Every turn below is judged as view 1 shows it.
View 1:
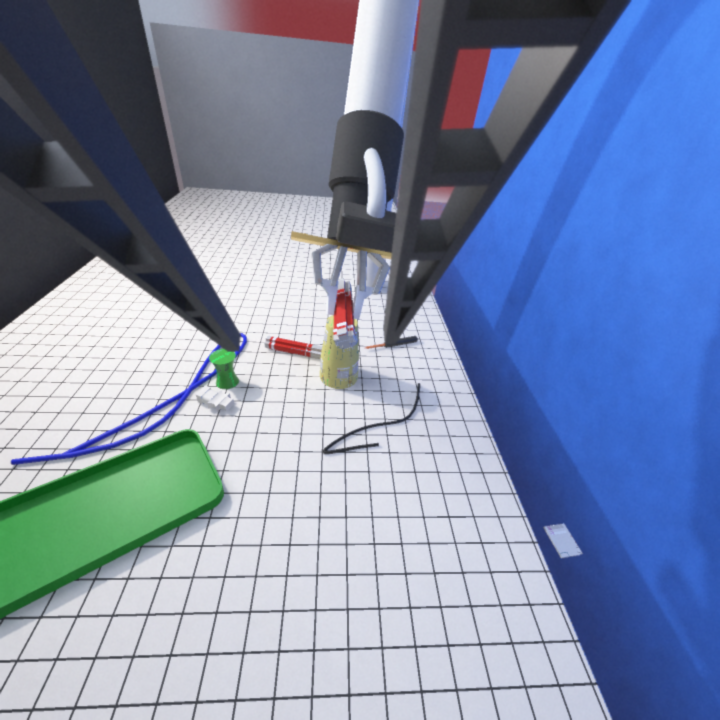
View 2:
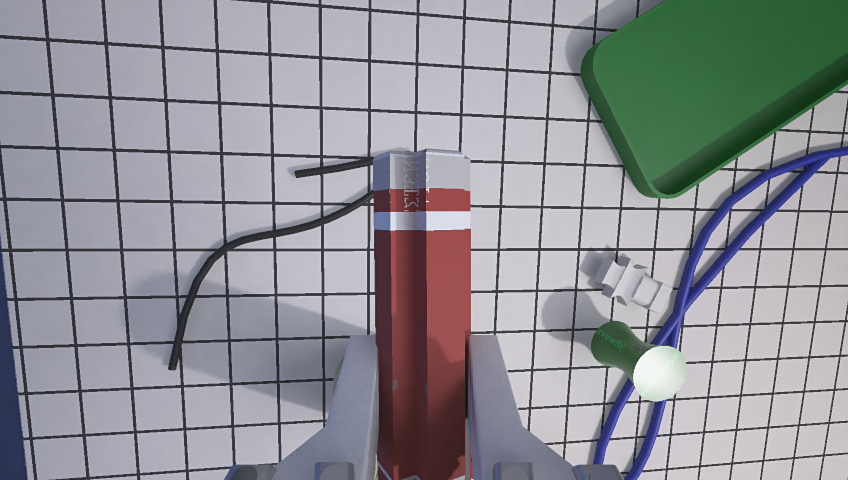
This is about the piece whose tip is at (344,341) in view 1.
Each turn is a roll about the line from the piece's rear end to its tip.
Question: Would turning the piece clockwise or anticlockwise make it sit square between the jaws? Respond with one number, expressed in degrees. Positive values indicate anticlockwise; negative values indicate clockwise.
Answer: -29
